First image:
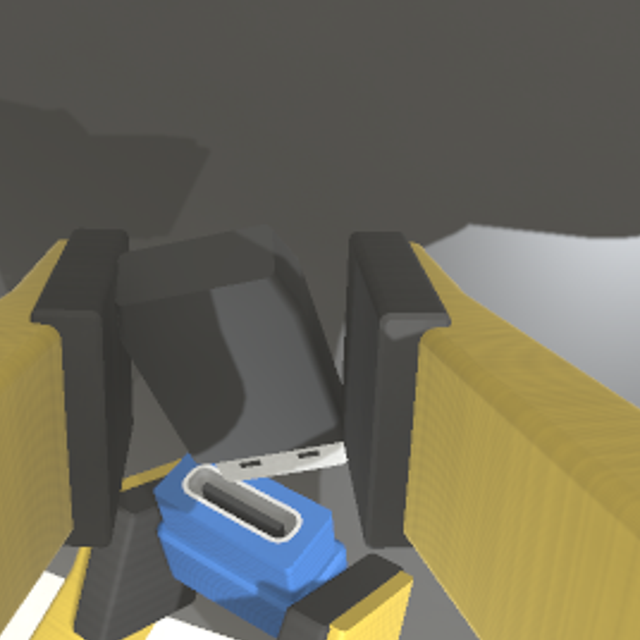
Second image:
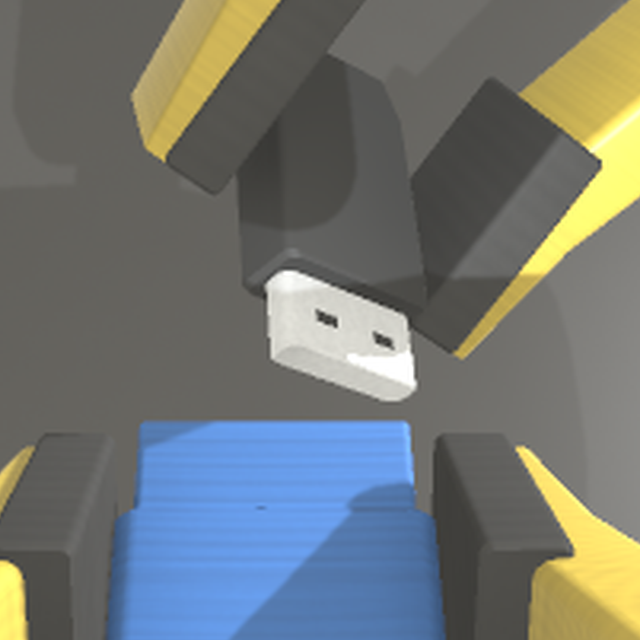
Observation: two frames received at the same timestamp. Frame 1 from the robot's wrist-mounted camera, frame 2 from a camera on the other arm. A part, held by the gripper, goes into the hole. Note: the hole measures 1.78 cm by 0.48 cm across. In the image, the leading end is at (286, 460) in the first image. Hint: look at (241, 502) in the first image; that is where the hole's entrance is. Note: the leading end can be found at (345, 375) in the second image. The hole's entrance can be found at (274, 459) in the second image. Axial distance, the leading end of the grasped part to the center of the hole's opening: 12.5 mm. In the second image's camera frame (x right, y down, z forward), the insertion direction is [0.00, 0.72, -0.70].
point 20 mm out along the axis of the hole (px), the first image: (222, 417)
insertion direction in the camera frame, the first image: [0.11, 0.80, 0.59]
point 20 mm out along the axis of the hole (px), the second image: (272, 301)
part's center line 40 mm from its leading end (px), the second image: (314, 79)
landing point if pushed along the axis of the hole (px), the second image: (351, 476)
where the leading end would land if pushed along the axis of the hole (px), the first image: (293, 511)
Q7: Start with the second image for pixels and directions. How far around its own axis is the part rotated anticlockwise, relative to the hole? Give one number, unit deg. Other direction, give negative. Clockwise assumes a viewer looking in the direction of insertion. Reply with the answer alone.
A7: +37
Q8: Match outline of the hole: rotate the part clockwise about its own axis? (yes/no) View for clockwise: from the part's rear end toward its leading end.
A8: yes
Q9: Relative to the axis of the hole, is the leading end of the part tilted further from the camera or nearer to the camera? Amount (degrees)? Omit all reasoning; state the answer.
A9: further, 10°
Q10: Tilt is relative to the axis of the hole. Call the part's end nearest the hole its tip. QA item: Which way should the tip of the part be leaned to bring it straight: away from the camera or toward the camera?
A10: The tip should be leaned 10° toward the camera.
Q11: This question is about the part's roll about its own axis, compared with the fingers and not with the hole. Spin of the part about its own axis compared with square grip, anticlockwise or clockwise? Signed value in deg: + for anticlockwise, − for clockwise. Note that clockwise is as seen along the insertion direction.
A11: +2
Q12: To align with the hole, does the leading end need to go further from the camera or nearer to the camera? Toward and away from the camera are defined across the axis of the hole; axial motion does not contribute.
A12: nearer
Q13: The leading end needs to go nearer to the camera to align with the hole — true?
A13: yes
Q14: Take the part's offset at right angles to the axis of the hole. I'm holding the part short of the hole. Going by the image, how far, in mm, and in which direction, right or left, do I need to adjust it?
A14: 7 mm, left
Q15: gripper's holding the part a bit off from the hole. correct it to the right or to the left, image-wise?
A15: to the left
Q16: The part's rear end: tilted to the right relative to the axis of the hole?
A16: no
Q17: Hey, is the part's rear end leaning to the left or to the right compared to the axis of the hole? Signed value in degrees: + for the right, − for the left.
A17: -3
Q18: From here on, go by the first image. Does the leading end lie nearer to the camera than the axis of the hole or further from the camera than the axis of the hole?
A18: nearer
